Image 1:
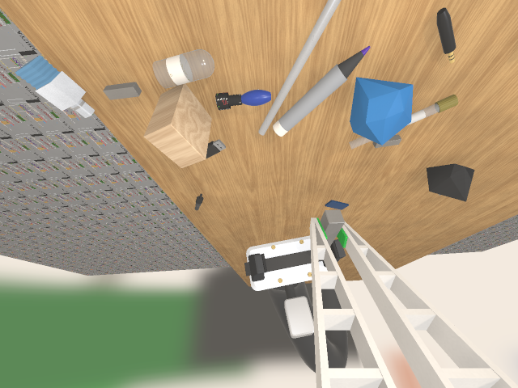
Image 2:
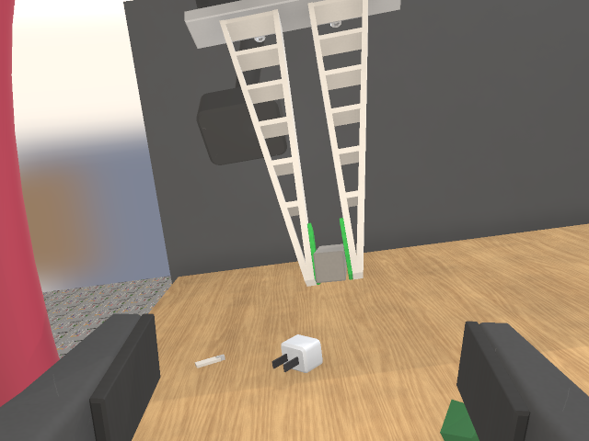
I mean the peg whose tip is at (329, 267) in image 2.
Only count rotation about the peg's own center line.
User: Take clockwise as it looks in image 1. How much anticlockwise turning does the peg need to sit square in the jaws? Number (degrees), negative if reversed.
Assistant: -3

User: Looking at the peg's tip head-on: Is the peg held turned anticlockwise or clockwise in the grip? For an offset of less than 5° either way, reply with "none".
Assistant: none

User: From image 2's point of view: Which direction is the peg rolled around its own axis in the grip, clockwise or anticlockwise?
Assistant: clockwise
